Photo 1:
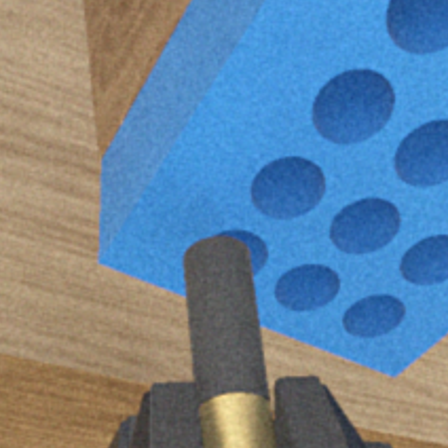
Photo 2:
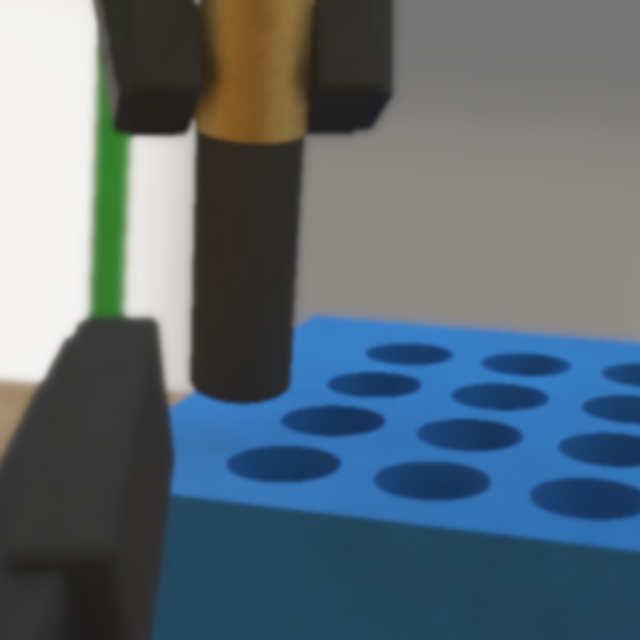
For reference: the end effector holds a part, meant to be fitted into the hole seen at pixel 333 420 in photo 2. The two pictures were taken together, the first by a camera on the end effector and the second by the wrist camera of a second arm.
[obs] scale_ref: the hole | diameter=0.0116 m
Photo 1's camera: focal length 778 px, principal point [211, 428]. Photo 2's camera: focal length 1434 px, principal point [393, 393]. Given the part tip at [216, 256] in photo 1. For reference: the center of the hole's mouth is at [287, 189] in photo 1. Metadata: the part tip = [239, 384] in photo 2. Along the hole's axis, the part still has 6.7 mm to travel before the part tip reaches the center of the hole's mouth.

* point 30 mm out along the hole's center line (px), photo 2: [334, 146]
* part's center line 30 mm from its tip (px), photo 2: [251, 95]
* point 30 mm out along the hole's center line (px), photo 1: [316, 335]
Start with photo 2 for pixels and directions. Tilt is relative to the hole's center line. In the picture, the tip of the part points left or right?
left
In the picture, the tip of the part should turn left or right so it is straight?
right
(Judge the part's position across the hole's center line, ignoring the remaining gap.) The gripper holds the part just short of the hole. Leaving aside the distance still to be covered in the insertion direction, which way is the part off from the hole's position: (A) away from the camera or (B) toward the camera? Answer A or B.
B
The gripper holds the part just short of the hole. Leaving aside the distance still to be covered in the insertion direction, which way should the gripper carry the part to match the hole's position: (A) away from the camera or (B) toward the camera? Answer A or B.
A
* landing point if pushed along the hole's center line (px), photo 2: [240, 446]
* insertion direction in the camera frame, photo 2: [-0.02, 0.96, 0.28]
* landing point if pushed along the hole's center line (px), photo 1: [213, 227]
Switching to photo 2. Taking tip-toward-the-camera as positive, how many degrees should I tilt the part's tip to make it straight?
9 degrees
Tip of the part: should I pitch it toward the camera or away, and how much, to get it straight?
Toward, 9°
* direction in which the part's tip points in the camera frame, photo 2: [-0.08, 0.90, 0.43]
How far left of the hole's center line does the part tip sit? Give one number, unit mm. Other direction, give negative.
9.9
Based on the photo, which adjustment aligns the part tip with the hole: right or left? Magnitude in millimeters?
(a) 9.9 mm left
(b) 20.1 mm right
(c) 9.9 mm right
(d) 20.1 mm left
c
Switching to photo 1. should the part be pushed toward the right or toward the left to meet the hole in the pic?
toward the right
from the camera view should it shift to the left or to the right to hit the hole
to the right
